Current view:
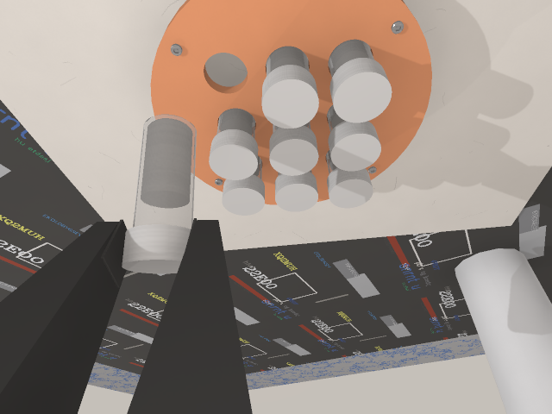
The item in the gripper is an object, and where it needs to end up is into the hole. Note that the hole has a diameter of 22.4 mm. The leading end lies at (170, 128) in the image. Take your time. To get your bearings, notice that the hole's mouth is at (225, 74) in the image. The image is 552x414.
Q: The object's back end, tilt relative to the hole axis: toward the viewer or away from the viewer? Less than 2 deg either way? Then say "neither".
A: Away

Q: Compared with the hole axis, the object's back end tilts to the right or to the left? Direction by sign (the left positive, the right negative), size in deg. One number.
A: -8.0
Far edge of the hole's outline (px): (220, 92)
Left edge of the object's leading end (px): (146, 124)
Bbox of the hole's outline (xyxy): [203, 52, 247, 93]
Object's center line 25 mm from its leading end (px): (166, 182)
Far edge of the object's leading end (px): (168, 139)
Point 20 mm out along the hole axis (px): (222, 96)
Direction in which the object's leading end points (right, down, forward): [-0.05, -0.93, 0.36]
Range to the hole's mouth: 18.9 cm

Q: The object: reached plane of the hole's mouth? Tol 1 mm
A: No
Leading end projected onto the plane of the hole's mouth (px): (187, 70)
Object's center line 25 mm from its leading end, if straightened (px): (158, 170)
